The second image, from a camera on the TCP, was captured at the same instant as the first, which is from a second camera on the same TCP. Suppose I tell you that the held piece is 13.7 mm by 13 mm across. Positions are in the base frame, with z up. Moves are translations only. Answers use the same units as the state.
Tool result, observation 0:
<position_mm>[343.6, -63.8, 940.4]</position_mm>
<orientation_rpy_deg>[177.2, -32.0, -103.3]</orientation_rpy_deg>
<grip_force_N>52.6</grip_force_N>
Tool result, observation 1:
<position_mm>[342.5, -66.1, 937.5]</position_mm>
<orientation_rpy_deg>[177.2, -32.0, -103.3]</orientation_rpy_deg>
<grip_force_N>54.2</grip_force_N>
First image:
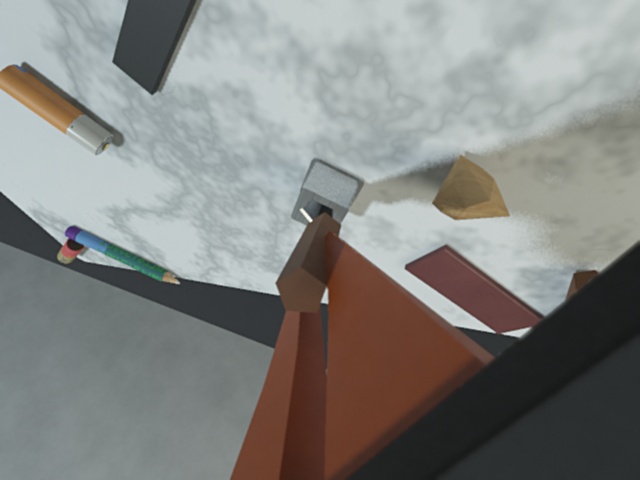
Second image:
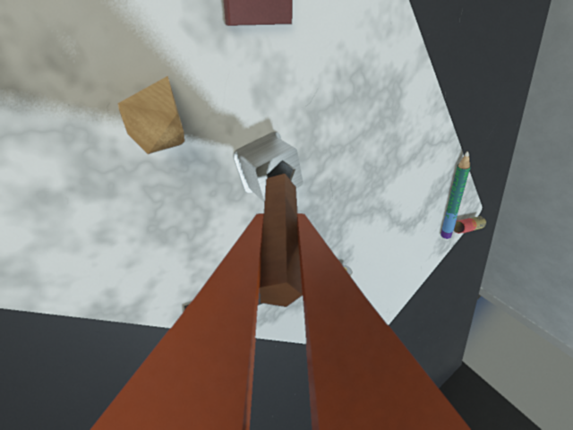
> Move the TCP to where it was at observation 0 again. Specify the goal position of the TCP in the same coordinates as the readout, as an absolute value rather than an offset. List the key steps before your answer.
Now at [342.5, -66.1, 937.5]
Move by [1.1, 2.3, 2.9]
x: 342.5 + 1.1 = 343.6
y: -66.1 + 2.3 = -63.8
z: 937.5 + 2.9 = 940.4
Answer: [343.6, -63.8, 940.4]

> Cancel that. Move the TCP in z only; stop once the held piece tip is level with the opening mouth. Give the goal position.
[342.5, -66.1, 925.5]
